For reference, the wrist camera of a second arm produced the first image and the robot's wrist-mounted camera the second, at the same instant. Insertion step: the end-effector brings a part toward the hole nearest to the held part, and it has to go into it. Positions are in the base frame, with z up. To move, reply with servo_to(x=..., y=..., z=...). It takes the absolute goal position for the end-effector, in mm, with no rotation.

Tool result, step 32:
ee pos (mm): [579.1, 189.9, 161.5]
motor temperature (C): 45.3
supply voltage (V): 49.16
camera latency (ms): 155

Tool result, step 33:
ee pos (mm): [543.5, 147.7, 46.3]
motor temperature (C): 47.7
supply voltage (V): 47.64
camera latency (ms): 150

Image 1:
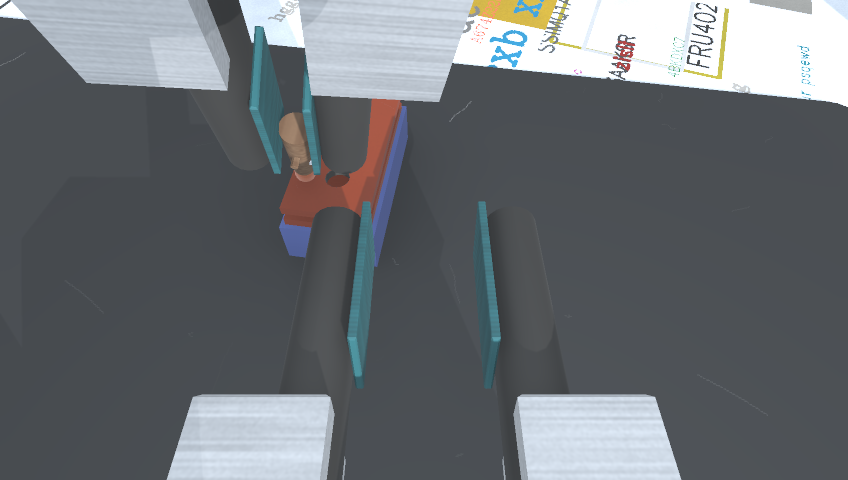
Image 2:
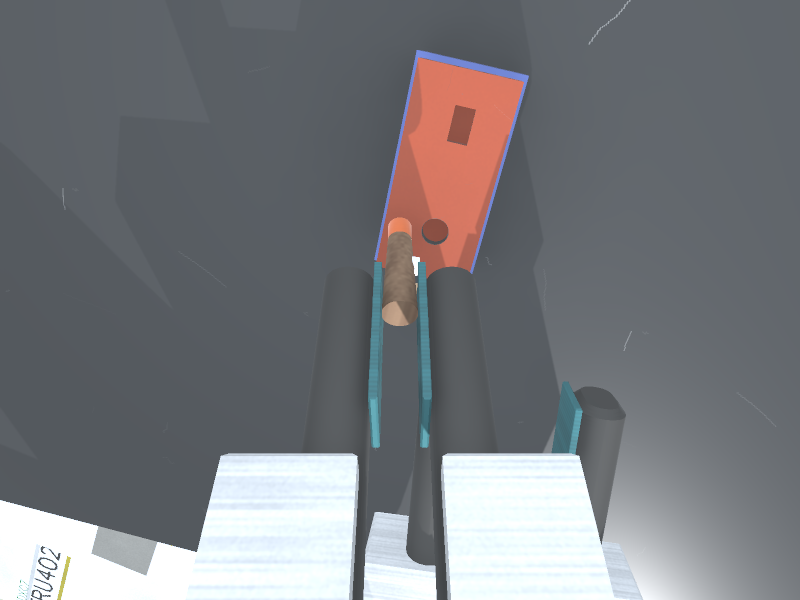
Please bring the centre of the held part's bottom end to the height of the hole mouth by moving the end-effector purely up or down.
servo_to(x=543.5, y=147.7, z=45.0)
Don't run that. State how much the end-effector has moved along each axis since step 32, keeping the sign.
[-35.6, -42.2, -115.2]
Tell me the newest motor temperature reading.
47.7 C
